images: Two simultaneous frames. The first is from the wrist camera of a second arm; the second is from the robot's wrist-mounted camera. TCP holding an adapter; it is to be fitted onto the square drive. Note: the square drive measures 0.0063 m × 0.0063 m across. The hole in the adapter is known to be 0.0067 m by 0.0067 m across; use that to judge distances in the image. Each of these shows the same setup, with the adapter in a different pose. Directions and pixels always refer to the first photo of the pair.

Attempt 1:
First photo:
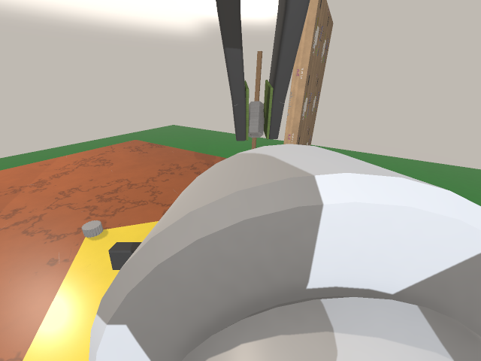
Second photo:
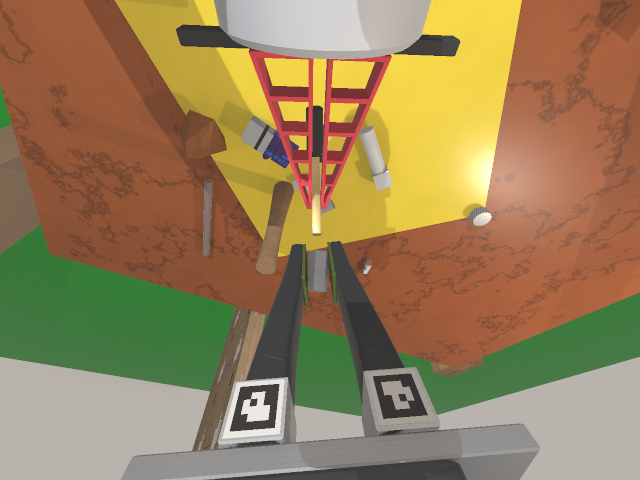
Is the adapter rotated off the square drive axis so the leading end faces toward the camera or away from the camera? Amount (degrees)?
0°
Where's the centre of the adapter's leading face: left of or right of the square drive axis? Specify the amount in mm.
left, 1.4 mm
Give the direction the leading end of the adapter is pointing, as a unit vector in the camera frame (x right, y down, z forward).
[-0.07, 0.99, -0.14]

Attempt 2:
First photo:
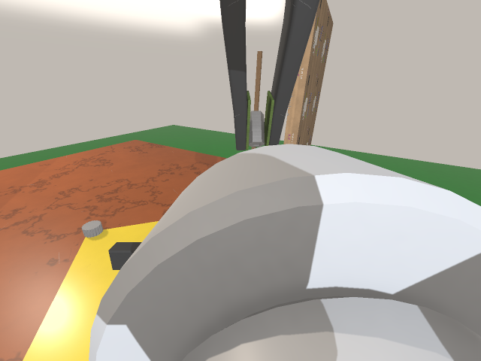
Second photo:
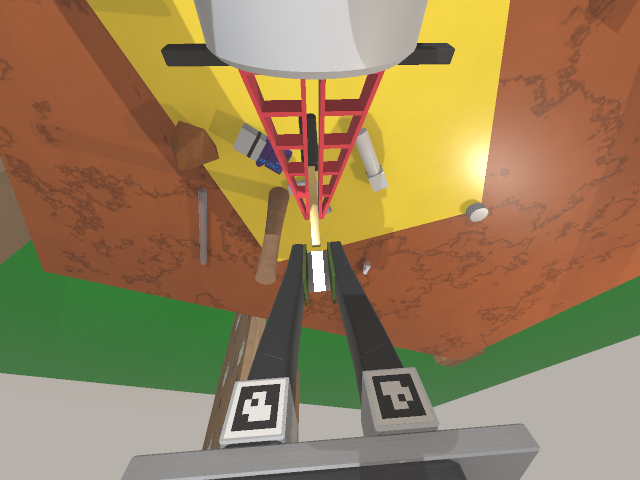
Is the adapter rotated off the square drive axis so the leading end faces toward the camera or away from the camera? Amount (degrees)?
0°
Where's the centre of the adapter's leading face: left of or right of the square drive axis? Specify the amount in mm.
left, 0.2 mm
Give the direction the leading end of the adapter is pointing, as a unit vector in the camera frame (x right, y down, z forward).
[0.02, 0.99, -0.16]
